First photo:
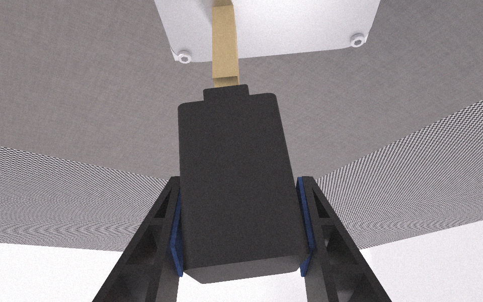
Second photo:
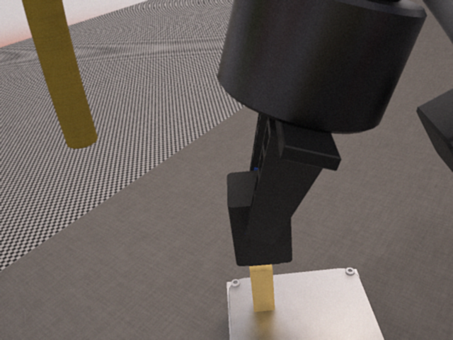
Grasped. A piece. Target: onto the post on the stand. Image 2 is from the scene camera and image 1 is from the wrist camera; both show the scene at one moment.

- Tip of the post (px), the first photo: (227, 89)
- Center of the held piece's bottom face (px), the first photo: (227, 104)
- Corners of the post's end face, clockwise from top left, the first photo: (212, 78), (237, 75), (240, 100), (218, 102)
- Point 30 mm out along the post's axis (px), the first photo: (229, 163)
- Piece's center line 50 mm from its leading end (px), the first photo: (245, 251)
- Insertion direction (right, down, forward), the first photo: [-0.05, -0.88, 0.48]
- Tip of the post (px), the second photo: (260, 266)
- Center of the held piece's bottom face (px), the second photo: (263, 256)
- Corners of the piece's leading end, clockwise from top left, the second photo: (246, 248), (278, 246), (281, 264), (248, 266)
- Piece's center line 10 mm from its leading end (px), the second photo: (262, 244)
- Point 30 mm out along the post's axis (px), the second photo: (257, 229)
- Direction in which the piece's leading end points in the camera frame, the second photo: [0.11, 0.79, 0.60]
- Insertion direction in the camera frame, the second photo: [0.10, 0.84, 0.54]
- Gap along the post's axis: 8.3 mm
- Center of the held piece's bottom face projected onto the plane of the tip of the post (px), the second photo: (264, 265)
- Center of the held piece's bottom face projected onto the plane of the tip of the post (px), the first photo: (226, 85)
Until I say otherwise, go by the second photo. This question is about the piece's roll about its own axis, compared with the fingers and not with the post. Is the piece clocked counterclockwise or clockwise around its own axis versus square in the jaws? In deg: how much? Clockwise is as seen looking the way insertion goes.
Counterclockwise, 2 deg
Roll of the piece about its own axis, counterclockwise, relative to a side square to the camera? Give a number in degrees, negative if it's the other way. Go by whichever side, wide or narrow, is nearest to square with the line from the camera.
0
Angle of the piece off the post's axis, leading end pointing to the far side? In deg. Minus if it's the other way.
4
